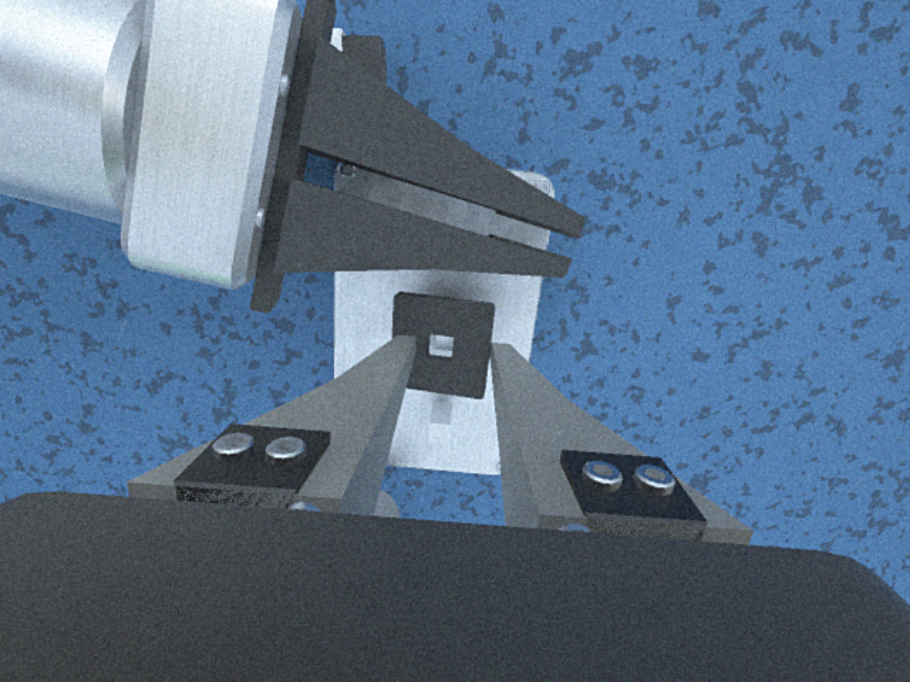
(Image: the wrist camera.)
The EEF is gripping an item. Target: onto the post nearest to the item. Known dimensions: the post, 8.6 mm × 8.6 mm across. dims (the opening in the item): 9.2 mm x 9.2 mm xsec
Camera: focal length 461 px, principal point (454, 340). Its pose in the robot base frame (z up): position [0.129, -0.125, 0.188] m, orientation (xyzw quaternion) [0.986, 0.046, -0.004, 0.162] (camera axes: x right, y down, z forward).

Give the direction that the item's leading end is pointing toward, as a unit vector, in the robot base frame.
[0.14, 0.01, -0.99]
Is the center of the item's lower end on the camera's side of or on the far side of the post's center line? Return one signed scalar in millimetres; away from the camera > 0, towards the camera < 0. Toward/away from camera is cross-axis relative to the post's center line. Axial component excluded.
0.5
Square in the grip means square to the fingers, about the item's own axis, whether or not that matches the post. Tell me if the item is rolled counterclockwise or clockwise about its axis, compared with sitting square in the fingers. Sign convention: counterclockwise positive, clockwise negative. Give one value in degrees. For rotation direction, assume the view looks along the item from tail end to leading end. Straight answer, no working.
-0.7
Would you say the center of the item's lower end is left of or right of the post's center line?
Left
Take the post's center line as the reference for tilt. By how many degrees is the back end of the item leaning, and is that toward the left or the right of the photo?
7.9°, toward the left.
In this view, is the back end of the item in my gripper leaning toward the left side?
Yes
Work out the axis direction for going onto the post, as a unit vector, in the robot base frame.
[0.00, 0.00, -1.00]
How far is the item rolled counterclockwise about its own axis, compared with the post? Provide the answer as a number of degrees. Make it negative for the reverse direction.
0.2
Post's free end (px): (447, 339)
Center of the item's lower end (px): (442, 344)
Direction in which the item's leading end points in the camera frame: [0.16, -0.31, 0.94]
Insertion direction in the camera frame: [0.02, -0.32, 0.95]
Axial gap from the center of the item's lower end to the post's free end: 4.3 mm
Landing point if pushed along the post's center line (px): (442, 340)
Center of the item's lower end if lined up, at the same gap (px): (447, 343)
